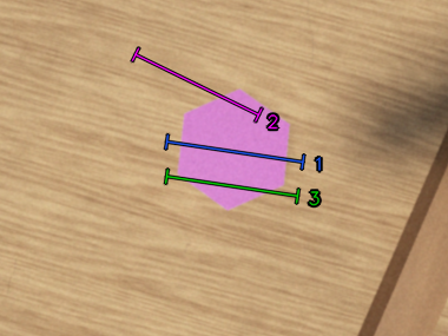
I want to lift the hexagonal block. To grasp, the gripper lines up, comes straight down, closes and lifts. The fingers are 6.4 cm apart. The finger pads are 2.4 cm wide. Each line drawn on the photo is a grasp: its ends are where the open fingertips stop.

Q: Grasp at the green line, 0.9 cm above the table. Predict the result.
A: It's held firmly, and lifts cleanly.
